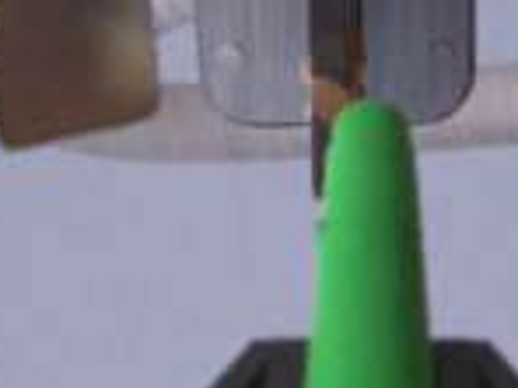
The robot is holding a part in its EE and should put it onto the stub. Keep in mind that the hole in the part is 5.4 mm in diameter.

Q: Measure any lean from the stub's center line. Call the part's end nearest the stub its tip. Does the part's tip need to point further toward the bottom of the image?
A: Yes
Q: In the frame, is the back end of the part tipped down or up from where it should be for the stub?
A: down
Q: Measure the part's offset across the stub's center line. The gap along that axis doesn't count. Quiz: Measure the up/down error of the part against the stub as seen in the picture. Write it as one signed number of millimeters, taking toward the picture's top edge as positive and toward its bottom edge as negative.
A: -3.2 mm
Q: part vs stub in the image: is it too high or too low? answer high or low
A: low
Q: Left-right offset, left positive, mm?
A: -5.3 mm
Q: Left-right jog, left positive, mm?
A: 5.3 mm
